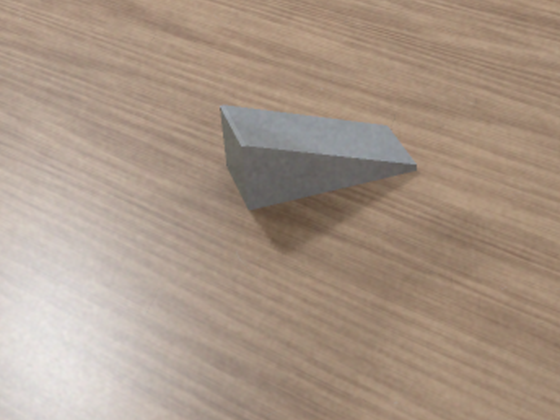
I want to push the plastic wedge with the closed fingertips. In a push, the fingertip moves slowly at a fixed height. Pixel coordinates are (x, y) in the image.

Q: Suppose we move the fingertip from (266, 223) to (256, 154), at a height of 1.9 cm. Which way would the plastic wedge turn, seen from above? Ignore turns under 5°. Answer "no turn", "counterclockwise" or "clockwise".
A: clockwise
